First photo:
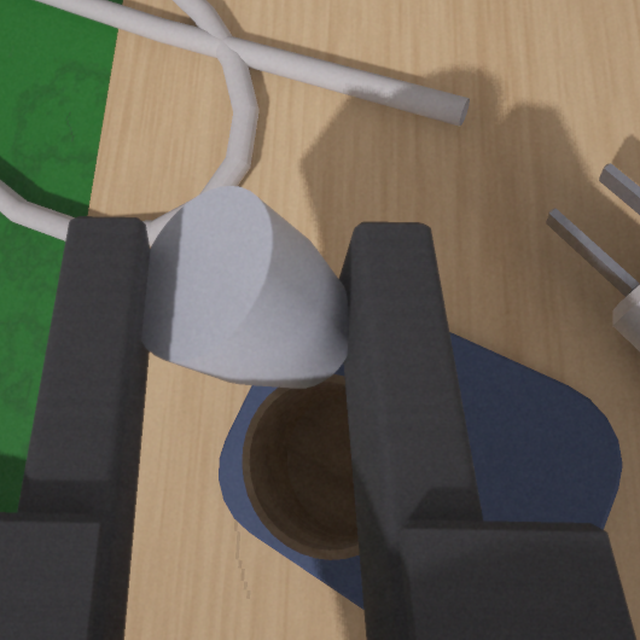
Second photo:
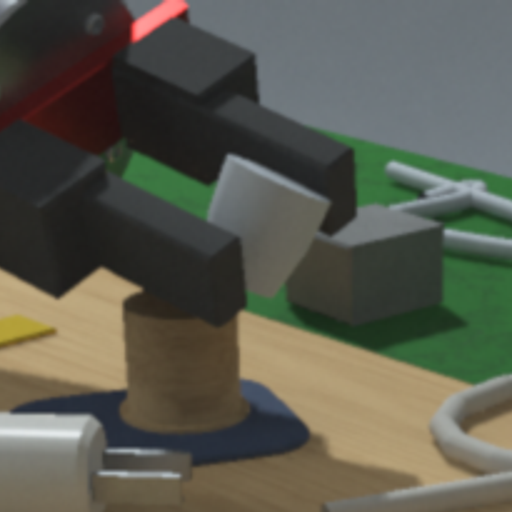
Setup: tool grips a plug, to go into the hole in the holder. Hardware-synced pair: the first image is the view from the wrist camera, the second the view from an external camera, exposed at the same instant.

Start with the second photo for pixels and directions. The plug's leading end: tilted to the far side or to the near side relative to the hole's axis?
Near side

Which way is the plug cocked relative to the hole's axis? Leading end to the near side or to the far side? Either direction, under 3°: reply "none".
Near side

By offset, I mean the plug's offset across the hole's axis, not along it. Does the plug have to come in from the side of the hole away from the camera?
No

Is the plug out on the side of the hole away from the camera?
No

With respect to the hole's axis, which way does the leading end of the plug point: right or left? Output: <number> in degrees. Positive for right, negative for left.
-25

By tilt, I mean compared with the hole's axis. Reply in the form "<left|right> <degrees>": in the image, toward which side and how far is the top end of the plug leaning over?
right 25

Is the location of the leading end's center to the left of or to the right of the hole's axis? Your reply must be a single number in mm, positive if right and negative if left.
13

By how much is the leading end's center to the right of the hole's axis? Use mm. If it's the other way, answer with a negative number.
13
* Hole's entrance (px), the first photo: (323, 462)
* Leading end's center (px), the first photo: (307, 330)
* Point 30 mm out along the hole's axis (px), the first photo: (272, 462)
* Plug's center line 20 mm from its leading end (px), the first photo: (221, 282)
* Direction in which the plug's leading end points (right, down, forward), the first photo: [0.65, 0.47, 0.60]
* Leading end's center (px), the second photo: (237, 281)
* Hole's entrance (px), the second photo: (179, 302)
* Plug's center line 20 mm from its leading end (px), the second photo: (271, 198)
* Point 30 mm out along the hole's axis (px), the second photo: (173, 173)
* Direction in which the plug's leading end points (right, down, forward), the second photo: [-0.42, 0.88, 0.25]
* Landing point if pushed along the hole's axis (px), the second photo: (238, 318)
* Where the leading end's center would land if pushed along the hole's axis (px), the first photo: (319, 339)
